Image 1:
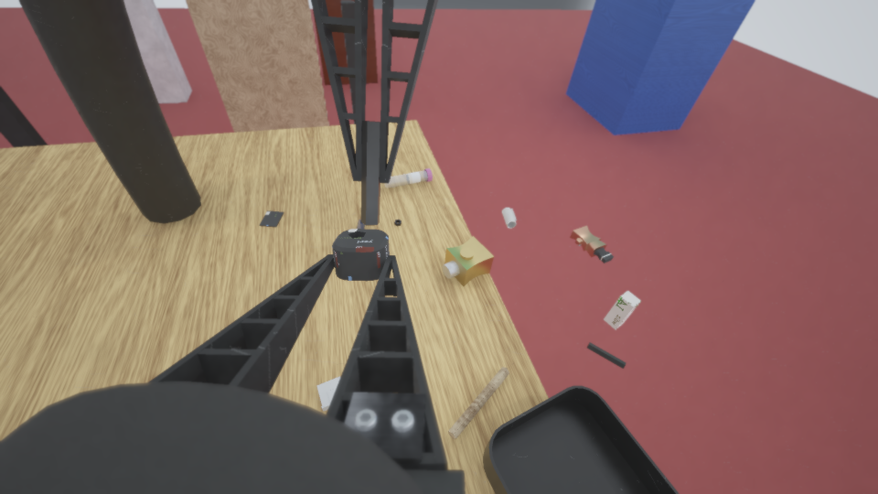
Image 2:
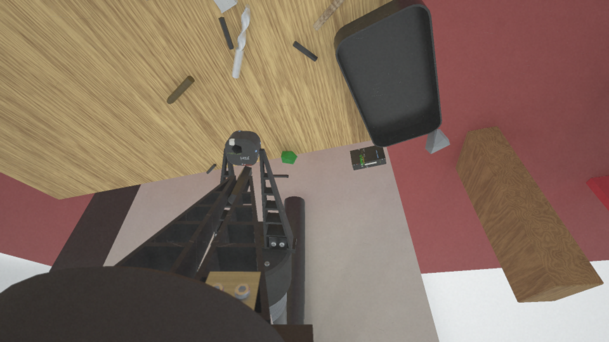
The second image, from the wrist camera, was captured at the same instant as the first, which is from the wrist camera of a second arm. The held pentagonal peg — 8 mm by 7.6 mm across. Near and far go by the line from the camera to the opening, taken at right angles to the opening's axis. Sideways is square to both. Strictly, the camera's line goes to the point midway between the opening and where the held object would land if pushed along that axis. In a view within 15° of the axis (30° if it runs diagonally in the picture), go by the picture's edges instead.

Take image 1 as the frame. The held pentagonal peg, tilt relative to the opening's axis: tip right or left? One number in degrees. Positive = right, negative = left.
-6
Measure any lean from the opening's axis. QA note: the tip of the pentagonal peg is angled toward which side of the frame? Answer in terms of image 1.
Left
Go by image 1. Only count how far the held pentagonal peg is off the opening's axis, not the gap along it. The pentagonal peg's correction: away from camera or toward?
Away from the camera.
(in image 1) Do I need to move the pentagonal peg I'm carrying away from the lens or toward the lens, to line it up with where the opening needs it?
I need to move it away from the lens.
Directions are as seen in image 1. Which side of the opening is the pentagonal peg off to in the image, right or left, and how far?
Right, 6.3 mm
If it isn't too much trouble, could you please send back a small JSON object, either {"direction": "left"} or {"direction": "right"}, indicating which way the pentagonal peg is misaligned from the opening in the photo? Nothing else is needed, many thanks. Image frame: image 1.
{"direction": "right"}
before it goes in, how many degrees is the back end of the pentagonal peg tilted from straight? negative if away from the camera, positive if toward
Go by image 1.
-7°
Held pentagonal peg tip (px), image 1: [370, 223]
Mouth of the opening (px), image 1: [357, 234]
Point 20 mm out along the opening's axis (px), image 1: [353, 193]
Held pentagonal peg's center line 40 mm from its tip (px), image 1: [372, 125]
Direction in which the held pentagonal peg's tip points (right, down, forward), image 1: [-0.08, 0.95, 0.30]
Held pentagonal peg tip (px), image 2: [247, 170]
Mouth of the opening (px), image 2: [237, 149]
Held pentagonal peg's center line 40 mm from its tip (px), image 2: [234, 198]
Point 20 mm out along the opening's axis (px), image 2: [228, 163]
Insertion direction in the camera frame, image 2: [0.05, -0.55, 0.84]
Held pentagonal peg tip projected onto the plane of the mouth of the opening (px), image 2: [250, 163]
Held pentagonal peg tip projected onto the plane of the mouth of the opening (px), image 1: [372, 245]
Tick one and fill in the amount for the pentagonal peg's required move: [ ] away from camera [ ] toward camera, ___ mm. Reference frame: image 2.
Toward camera, 5.8 mm
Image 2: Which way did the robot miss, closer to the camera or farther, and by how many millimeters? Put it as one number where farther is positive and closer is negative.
+5.8 mm
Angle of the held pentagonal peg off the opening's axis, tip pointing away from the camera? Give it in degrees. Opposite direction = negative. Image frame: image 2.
9
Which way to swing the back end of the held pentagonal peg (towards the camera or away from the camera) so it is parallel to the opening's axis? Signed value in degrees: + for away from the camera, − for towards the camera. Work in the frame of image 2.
9
